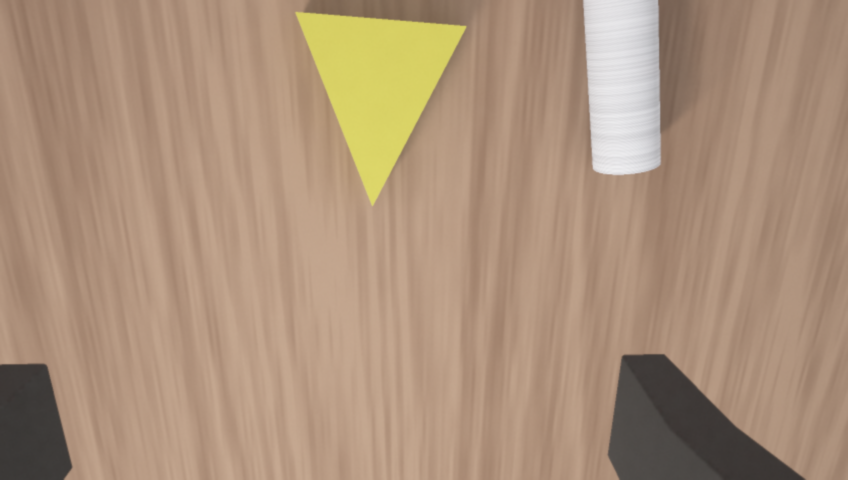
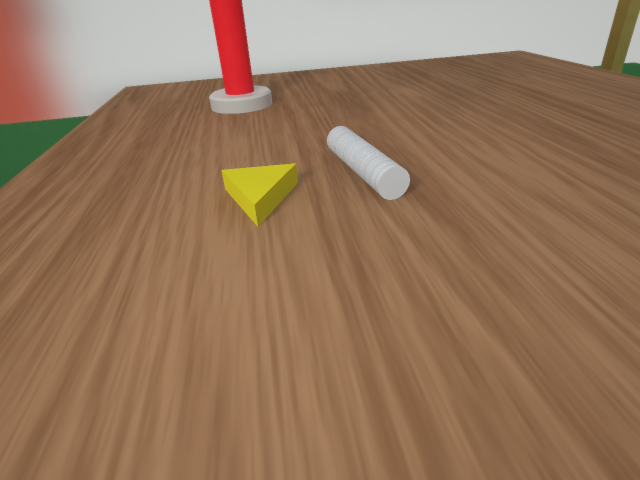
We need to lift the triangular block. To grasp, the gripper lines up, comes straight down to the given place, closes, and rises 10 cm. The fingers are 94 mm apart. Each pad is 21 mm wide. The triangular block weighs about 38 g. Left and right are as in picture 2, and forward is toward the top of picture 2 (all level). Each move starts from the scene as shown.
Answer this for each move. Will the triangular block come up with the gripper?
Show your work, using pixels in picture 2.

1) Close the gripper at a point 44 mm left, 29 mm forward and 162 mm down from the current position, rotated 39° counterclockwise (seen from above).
Open fingertips: [153, 222] and [252, 179]
Their height above the table: 7 mm
Way in: a finger hits the triangular block at [258, 169].
Answer: No

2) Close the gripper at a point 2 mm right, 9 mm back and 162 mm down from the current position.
Open fingertips: [192, 226] and [323, 209]
Their height above the table: 7 mm
Way in: clear.
The fingers overlap it by 11 mm from their tips.
Width at the pads: 9 mm
Once gripped, the pads press on it about 25° from head-on.
Weight: about 38 g
Center of mass: [259, 188], 43 mm horizontally from the middle of where it's gripped
The pads can hold that.
Answer: Yes

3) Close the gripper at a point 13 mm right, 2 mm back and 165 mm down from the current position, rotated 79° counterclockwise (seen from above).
Open fingertips: [266, 250] and [283, 188]
Their height above the table: 4 mm
Way in: a finger hits the triangular block at [270, 170].
Answer: No
